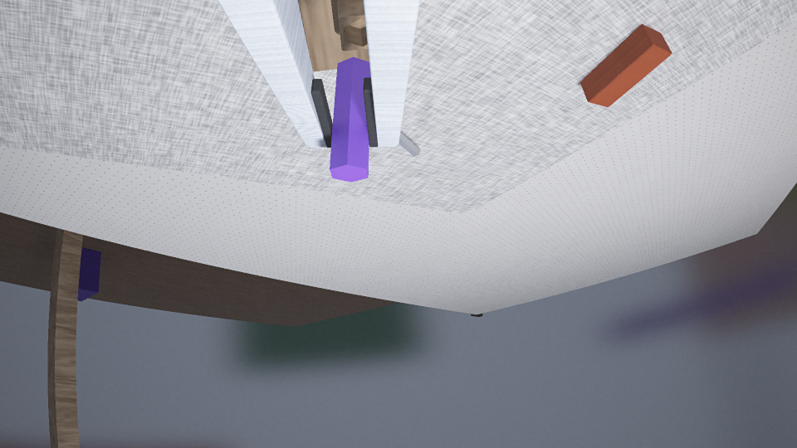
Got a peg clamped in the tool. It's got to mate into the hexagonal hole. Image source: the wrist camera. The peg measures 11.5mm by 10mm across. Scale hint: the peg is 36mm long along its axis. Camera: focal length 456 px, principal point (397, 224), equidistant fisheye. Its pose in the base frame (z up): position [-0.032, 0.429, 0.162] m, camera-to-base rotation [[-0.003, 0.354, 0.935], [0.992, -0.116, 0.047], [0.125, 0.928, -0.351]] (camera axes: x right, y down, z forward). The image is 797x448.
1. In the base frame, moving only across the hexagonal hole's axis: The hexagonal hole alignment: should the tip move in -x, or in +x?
-x
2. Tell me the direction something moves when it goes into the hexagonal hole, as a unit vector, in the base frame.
[0.00, 0.00, -1.00]
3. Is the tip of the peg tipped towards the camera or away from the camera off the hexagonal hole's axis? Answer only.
towards
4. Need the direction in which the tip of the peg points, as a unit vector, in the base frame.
[-0.05, 0.12, -0.99]
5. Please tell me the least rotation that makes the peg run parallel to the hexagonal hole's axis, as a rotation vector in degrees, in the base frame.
[-7, -3, 0]
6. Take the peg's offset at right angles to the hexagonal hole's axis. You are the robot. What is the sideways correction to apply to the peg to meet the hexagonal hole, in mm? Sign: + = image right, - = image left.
+3 mm
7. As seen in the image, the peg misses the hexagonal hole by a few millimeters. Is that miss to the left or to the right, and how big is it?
To the left, 3 mm
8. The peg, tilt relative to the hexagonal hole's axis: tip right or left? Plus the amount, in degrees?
7° right
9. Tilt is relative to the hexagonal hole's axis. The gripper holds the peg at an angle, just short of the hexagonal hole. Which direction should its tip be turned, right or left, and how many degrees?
Left, 7 degrees
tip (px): (354, 68)
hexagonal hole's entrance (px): (361, 32)
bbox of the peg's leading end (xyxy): [337, 57, 371, 78]
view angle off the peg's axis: 52°
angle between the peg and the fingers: 90°
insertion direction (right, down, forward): [-0.12, -0.93, 0.35]
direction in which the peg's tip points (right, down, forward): [0.00, -0.95, 0.31]
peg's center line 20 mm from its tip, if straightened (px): (360, 121)
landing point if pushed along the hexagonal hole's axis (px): (351, 36)
